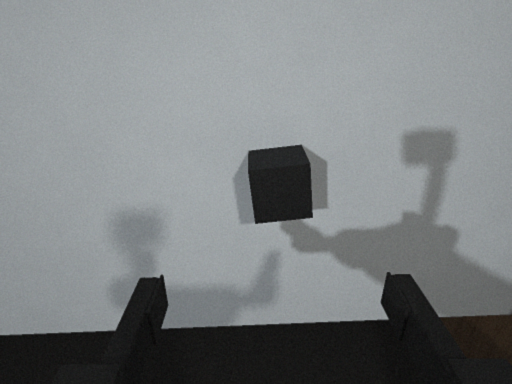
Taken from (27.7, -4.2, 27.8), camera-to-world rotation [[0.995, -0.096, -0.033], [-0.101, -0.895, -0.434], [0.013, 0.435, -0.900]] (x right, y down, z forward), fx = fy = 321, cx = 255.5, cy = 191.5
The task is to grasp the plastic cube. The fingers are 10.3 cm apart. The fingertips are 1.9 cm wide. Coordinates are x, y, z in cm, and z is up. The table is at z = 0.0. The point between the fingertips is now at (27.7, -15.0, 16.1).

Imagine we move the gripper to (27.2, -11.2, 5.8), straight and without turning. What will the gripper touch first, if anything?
Nothing

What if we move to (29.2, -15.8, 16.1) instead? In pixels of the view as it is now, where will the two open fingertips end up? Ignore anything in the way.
(201, 299) and (414, 296)

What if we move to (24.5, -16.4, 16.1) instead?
(109, 315) and (317, 312)

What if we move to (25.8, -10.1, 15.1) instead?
(105, 190) and (340, 188)

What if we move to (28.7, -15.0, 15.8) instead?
(188, 283) and (402, 280)
